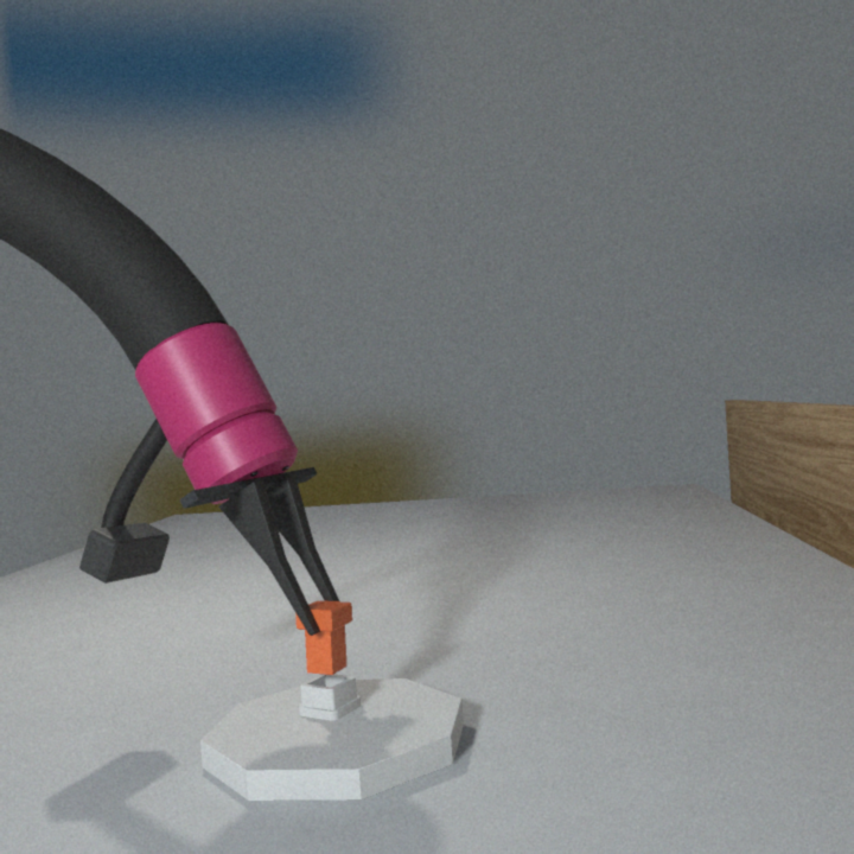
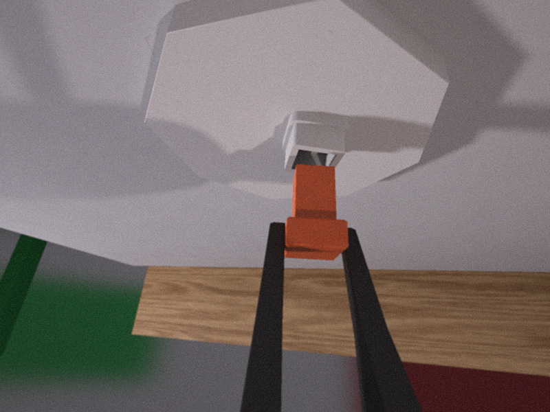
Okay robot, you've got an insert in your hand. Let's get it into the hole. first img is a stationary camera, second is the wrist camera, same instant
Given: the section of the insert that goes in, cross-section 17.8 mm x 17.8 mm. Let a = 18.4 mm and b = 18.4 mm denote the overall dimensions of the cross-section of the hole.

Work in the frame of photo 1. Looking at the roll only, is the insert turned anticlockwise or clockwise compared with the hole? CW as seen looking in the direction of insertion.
Anticlockwise
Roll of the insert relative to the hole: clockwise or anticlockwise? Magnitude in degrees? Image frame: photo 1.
7° anticlockwise
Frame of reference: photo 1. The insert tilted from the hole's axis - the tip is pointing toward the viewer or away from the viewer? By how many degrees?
1° toward
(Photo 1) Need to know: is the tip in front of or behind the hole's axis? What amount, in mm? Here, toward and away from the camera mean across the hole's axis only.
0 mm
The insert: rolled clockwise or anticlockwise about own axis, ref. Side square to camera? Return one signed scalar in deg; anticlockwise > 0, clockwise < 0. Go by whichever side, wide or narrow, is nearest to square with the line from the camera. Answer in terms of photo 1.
-31
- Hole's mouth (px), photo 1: [328, 681]
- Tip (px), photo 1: [327, 669]
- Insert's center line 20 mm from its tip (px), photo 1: [325, 637]
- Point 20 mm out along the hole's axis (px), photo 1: [325, 648]
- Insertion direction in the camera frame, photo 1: [0.07, 1.00, 0.03]
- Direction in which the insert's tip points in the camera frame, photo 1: [0.05, 1.00, 0.02]
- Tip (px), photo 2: [312, 174]
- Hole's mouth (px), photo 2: [312, 162]
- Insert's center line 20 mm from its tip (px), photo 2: [312, 212]
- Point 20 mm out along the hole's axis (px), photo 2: [312, 198]
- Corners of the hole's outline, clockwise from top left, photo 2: [298, 149], [336, 154], [325, 173], [291, 168]
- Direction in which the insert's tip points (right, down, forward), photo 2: [0.05, -0.93, 0.37]
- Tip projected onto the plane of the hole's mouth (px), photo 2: [313, 162]
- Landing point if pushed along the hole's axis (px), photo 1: [328, 681]
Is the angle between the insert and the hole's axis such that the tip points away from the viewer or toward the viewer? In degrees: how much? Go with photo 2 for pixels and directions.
1° toward
